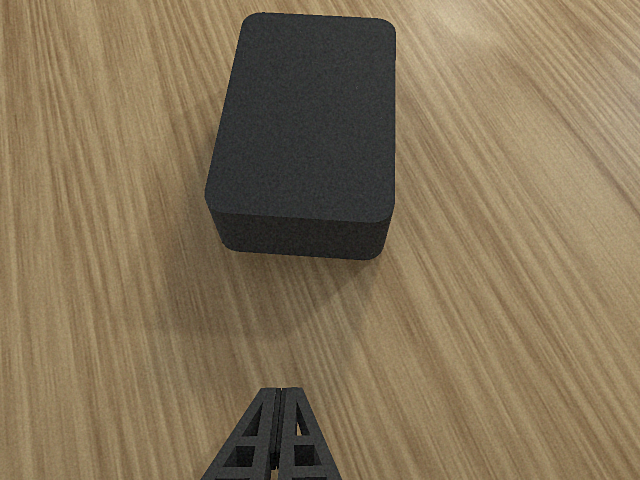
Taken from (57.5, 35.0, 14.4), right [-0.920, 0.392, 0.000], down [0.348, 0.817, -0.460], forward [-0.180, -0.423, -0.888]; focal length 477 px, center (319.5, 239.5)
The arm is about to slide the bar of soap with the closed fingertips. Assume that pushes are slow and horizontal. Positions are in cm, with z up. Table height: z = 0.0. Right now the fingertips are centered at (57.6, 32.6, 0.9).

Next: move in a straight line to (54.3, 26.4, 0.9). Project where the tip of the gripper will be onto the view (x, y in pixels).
(305, 183)

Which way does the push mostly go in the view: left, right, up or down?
up

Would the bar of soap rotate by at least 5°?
No
